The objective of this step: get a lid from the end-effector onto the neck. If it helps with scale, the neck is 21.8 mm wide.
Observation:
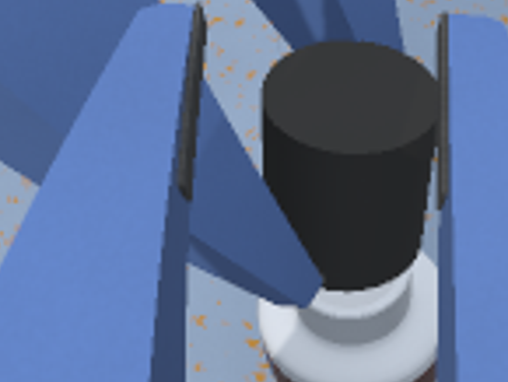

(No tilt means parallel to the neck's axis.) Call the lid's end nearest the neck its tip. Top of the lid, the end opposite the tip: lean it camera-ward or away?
Camera-ward

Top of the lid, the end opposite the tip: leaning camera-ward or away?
Away

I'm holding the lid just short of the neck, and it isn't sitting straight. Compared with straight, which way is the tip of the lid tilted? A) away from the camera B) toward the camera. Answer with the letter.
B

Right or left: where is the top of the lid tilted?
right
